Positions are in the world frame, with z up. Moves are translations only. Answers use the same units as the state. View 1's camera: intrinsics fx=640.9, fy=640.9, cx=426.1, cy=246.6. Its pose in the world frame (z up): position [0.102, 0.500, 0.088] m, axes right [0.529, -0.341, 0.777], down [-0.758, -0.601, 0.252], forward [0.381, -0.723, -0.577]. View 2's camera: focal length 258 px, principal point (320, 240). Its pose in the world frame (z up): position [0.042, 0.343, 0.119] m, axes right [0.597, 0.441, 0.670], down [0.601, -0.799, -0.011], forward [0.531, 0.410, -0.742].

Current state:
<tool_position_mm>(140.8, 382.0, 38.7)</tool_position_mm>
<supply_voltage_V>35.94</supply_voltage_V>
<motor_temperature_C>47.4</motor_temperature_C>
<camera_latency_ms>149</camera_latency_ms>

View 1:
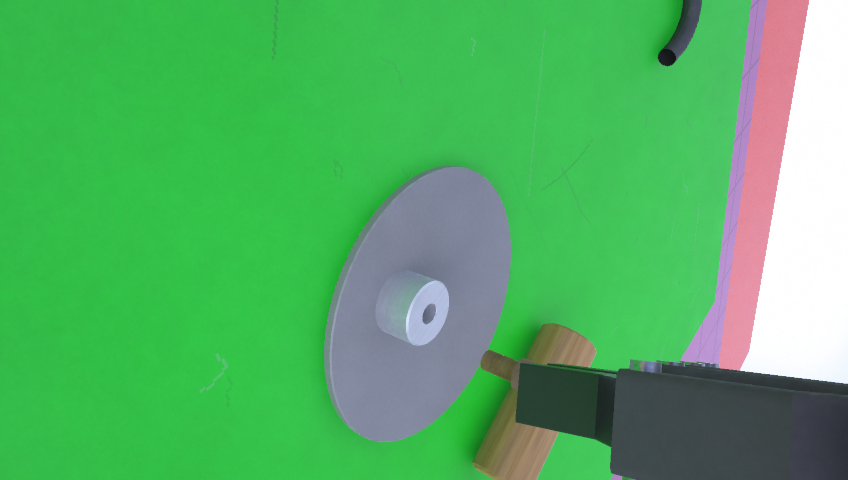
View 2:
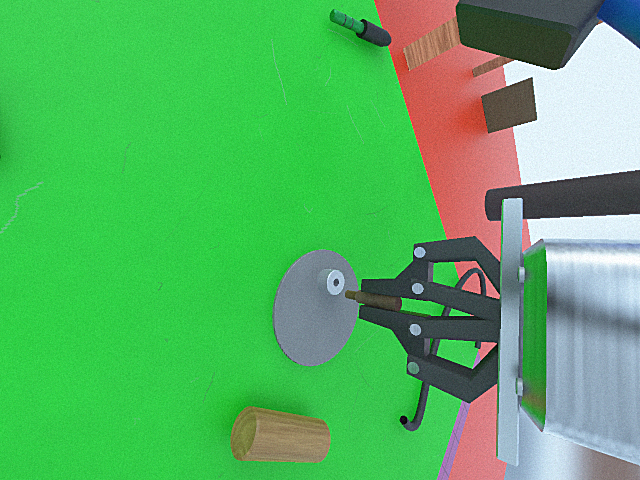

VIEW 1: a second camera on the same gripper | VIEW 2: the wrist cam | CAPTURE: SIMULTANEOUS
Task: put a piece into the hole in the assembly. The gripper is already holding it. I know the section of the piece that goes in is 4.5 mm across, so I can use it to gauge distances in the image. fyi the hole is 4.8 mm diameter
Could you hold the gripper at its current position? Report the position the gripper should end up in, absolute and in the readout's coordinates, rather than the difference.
(140.8, 382.0, 38.7)

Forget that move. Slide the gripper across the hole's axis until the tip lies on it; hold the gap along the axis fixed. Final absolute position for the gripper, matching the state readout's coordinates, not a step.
(143.0, 388.7, 38.7)
